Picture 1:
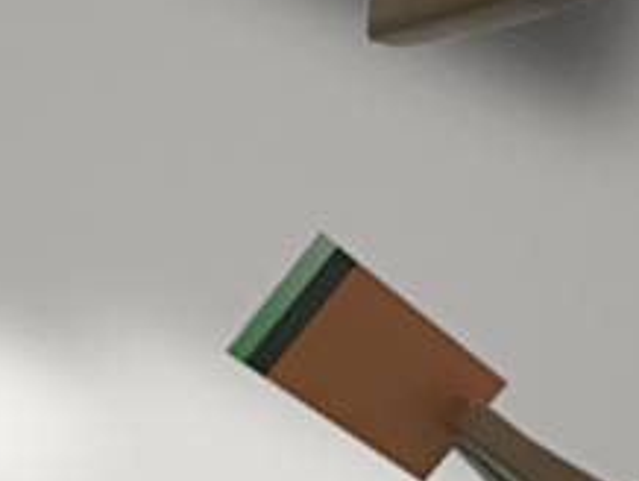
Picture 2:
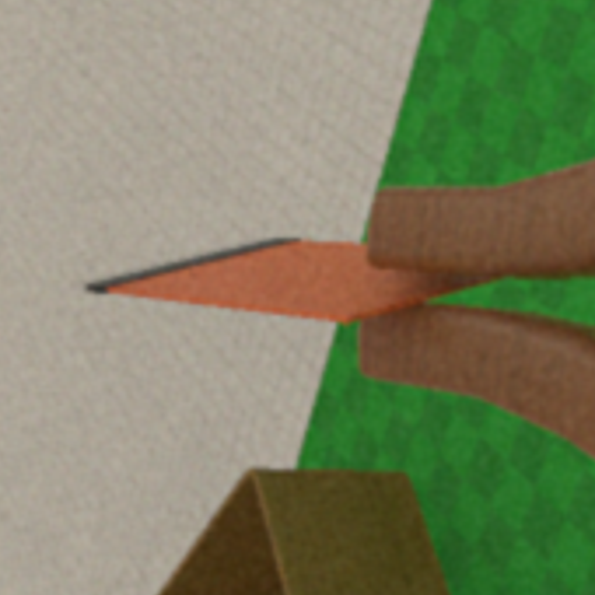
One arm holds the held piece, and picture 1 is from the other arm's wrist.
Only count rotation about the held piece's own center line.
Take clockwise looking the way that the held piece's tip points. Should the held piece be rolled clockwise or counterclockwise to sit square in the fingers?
clockwise
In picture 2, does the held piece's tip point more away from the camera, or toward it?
away
